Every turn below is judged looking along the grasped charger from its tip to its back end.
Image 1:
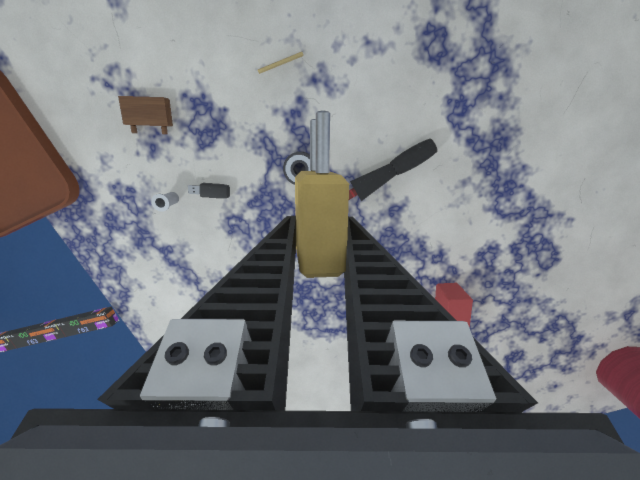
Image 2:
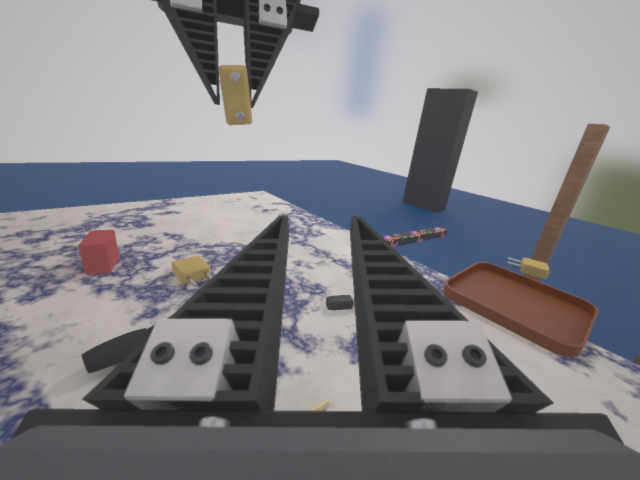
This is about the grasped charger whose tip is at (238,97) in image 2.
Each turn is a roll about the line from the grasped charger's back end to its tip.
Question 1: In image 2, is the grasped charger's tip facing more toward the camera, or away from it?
toward
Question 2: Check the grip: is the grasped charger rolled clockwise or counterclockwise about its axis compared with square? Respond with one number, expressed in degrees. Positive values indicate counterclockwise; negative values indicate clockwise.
7
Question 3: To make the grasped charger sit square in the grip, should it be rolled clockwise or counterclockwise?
clockwise
